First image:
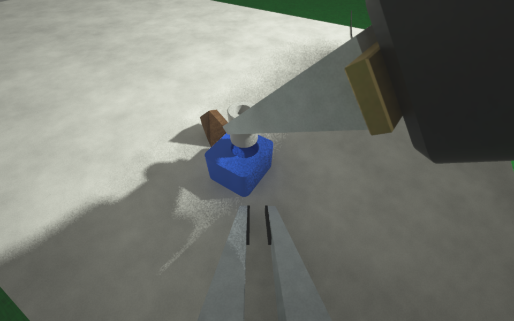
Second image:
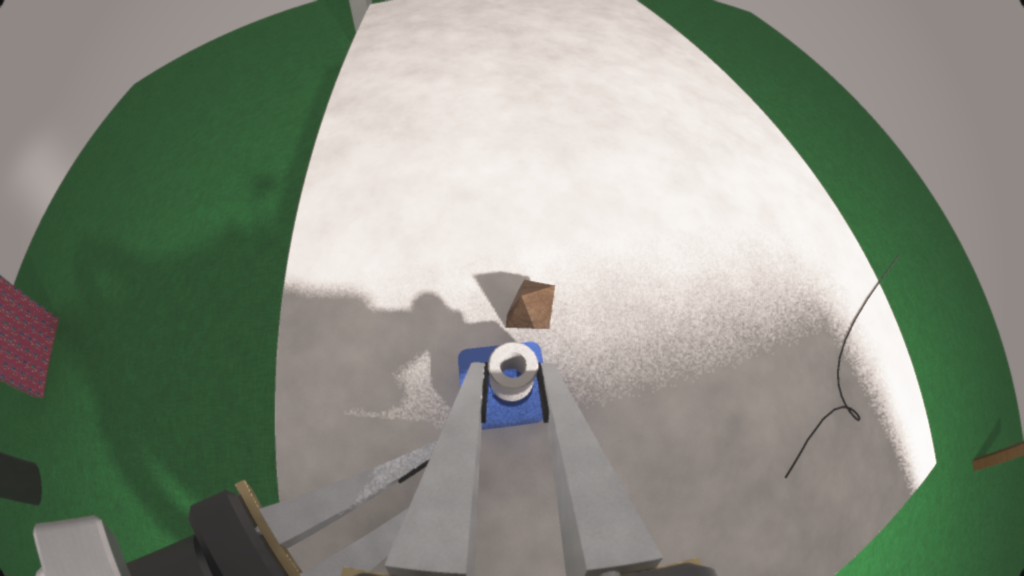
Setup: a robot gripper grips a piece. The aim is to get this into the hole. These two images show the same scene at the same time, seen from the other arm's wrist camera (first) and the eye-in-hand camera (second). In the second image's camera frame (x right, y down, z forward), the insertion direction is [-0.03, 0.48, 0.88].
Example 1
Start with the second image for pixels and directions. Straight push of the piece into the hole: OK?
Yes. It's lined up and straight, so slide it straight in.
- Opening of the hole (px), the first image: [244, 147]
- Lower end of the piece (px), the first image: [244, 137]
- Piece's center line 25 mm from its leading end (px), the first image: [242, 114]
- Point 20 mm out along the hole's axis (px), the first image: [244, 130]
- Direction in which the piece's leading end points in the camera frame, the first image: [-0.01, 0.65, 0.76]
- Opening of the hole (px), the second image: [510, 385]
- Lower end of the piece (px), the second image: [511, 380]
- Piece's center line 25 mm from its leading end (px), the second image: [512, 367]
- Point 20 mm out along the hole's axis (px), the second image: [512, 376]
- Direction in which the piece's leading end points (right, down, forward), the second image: [-0.03, 0.48, 0.88]
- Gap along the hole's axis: 11.3 mm
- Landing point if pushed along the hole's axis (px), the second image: [510, 384]
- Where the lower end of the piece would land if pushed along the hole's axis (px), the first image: [244, 147]
